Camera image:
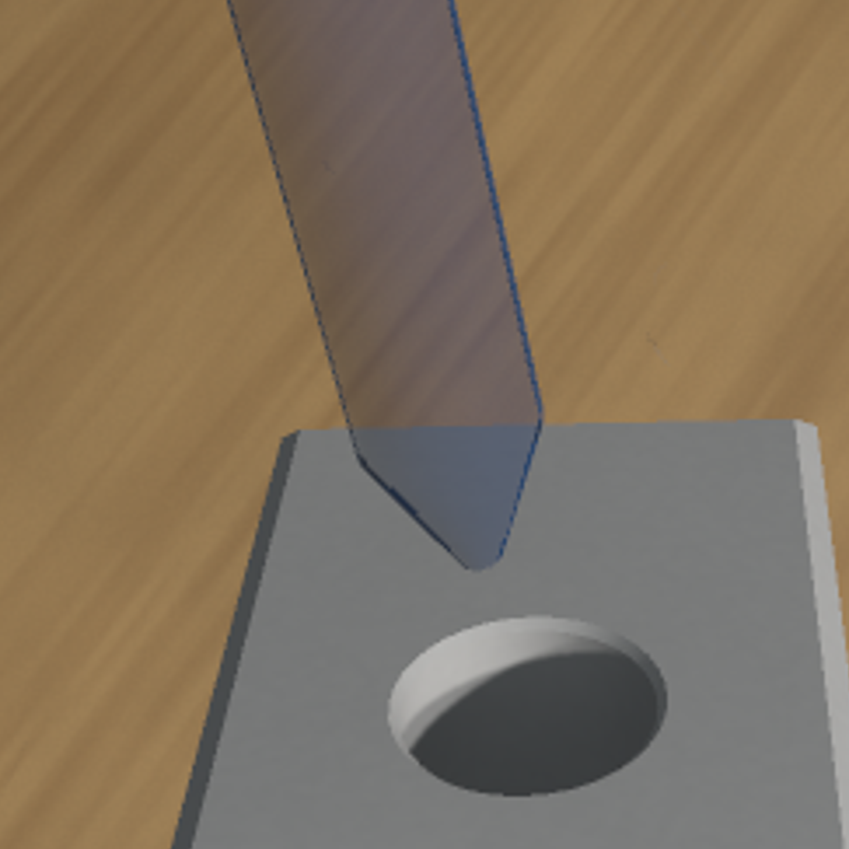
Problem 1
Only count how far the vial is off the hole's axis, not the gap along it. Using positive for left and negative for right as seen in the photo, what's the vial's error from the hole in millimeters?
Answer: +1.7 mm

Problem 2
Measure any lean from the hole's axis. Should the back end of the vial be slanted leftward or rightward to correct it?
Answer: It should be slanted rightward.

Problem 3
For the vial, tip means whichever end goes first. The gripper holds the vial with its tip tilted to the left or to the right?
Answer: The tip is tilted to the right.

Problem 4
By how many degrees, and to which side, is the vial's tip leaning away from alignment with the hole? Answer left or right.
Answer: 7 degrees, right

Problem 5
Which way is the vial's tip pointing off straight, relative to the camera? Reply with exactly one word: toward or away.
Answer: away

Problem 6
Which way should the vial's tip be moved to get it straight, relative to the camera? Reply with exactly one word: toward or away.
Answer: toward

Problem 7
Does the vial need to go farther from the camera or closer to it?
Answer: Closer to the camera, by 1.2 mm.

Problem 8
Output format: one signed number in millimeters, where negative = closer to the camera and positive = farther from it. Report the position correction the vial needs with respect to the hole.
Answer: -1.2

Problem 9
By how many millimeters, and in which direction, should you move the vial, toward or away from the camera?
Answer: 1.2 mm toward the camera
